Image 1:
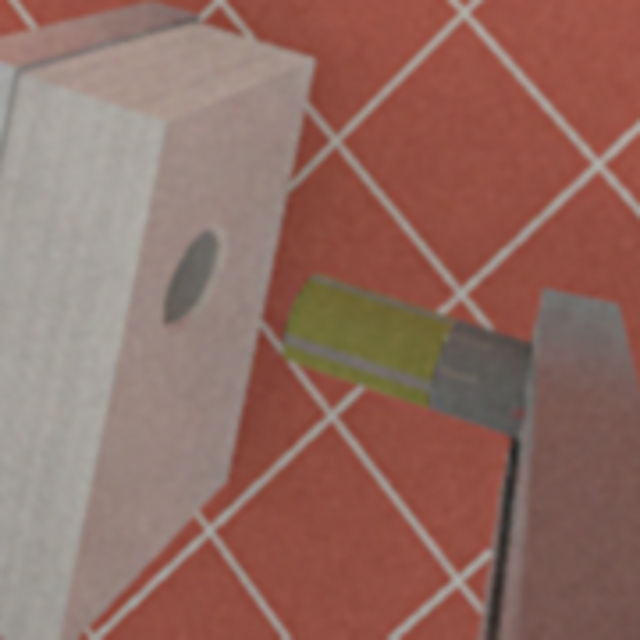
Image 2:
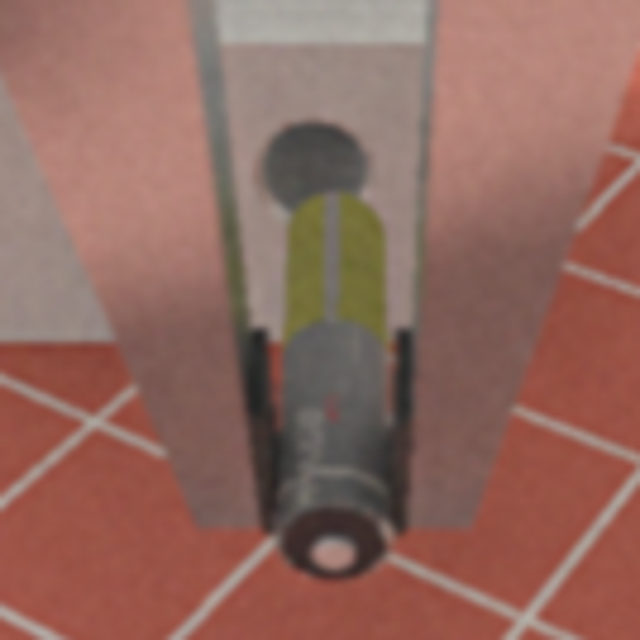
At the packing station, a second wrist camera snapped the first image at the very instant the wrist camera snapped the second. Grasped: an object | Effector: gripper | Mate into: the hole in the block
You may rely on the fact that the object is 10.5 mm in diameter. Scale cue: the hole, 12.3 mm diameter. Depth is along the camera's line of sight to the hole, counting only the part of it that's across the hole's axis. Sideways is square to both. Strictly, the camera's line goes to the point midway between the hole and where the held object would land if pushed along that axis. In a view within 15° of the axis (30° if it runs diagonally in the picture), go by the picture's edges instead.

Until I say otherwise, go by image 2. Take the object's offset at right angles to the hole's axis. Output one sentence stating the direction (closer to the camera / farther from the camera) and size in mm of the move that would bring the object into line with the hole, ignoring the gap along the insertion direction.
Move it 4.2 mm farther from the camera.
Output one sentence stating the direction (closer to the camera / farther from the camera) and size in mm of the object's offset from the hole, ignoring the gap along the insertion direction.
The object is 4.2 mm closer to the camera.
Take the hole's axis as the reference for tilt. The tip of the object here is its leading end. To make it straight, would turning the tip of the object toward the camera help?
No
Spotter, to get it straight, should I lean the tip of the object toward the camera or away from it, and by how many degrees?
Away from the camera, 3°
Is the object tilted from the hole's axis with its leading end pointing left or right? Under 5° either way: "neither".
neither
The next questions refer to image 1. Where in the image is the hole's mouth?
[196, 278]
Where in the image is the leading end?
[300, 315]
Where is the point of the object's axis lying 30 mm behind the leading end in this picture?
[519, 387]
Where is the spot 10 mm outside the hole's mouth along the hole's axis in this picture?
[259, 302]
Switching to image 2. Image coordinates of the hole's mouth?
[315, 176]
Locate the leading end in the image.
[336, 234]
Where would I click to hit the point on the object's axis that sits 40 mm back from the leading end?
[334, 512]
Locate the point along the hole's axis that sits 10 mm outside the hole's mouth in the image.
[313, 226]
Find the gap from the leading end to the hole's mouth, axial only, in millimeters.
17.9 mm
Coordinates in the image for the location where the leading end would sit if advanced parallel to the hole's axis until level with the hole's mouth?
[337, 143]
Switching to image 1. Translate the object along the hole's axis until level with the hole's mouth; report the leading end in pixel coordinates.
[182, 271]
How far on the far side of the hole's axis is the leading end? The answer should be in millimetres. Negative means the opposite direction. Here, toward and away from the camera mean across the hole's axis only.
-4.9
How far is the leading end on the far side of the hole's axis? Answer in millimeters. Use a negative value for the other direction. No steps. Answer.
-4.9
